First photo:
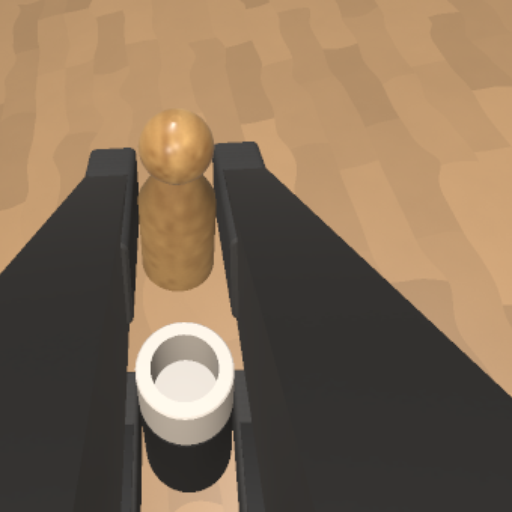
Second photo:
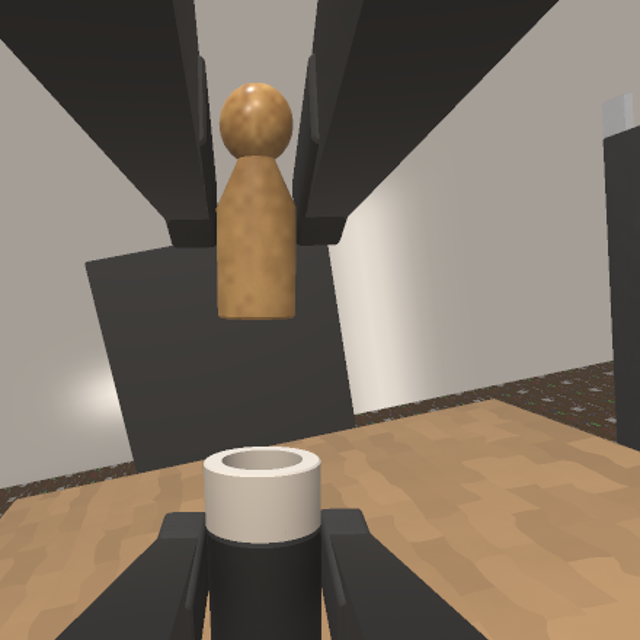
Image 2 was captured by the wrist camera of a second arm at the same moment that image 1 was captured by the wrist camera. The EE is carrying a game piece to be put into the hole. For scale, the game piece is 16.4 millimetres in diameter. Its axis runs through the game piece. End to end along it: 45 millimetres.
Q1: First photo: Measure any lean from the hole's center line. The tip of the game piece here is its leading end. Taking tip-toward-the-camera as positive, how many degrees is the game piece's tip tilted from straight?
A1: -2 degrees
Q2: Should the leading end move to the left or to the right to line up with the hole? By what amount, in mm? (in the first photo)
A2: 0 mm
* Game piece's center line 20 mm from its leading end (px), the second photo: [256, 218]
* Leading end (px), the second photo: [256, 317]
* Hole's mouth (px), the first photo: [184, 367]
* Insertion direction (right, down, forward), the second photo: [0.02, 0.98, 0.21]
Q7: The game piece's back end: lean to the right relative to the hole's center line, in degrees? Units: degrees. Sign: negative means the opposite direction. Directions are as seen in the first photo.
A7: 1
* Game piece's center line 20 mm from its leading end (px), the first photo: [177, 204]
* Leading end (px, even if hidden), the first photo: [178, 260]
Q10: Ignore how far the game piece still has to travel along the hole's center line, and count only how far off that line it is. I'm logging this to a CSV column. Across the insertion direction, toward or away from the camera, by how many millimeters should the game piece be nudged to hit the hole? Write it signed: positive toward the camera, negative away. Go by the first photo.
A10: 10
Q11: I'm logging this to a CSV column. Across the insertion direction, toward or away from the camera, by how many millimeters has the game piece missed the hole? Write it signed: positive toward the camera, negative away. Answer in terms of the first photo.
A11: -10
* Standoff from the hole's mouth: 28 mm
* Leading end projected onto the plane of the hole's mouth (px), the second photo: [259, 448]
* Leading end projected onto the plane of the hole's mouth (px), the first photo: [181, 328]
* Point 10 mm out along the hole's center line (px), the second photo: [260, 411]
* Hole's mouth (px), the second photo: [262, 459]
